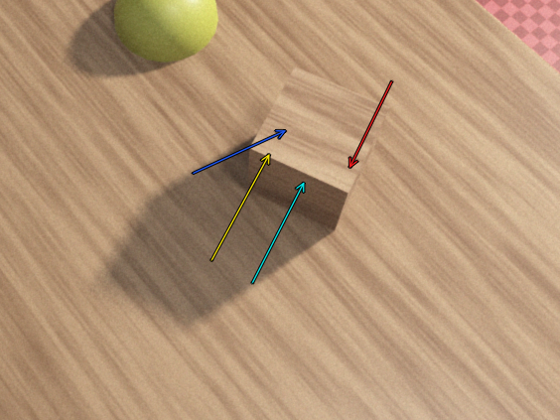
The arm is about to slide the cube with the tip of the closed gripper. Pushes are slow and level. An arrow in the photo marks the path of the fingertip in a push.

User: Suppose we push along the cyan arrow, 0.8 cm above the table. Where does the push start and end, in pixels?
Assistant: From [252, 282] to [303, 183]

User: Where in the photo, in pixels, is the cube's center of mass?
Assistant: [315, 150]

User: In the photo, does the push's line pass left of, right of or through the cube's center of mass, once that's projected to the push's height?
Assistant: Through it

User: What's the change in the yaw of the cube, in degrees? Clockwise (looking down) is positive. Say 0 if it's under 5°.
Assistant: 0
